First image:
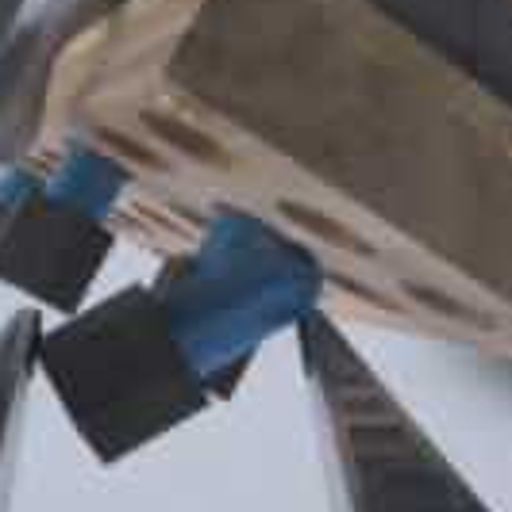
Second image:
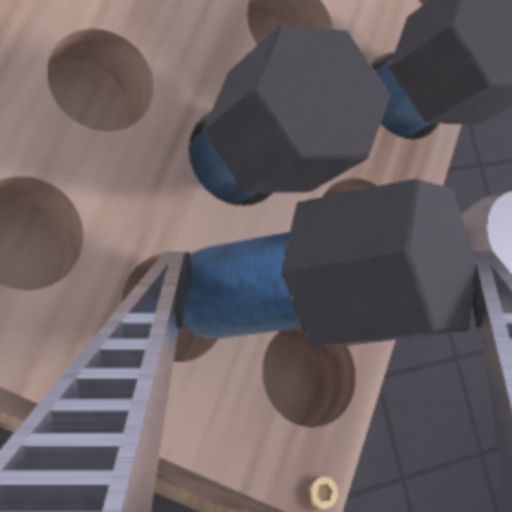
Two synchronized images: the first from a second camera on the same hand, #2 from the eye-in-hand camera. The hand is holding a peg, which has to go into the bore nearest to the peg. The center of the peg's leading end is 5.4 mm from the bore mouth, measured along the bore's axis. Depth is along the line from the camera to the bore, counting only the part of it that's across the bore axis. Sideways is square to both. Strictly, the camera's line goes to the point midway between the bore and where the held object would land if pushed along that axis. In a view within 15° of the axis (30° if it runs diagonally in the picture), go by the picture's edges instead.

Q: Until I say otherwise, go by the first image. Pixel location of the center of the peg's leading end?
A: (315, 258)
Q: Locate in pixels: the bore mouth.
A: (324, 228)
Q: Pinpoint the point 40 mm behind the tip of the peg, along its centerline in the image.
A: (116, 374)
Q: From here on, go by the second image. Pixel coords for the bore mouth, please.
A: (175, 306)
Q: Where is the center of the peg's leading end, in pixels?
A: (179, 297)
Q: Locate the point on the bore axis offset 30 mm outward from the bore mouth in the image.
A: (246, 271)
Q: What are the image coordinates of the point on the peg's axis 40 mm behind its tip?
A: (388, 265)
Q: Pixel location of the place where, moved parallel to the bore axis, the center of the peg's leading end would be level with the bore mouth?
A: (168, 303)
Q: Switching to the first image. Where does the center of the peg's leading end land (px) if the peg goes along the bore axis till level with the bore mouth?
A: (330, 232)
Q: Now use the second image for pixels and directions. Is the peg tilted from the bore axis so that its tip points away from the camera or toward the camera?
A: toward
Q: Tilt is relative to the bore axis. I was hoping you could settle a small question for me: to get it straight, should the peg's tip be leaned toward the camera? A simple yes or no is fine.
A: No
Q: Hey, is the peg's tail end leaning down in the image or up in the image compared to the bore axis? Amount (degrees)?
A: down, 15°
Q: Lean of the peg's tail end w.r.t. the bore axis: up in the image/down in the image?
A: down
